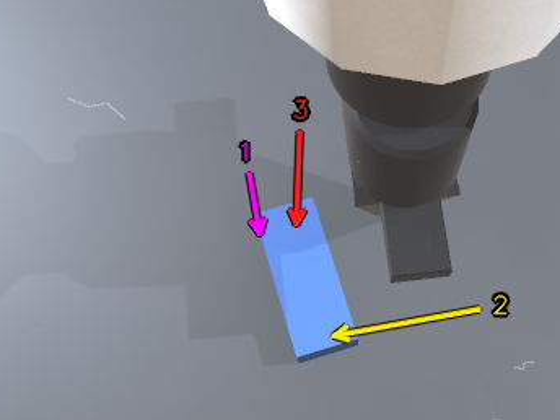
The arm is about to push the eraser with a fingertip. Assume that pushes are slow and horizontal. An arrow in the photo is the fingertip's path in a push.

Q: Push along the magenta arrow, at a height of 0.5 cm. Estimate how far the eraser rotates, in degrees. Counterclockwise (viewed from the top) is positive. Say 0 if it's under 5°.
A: 6
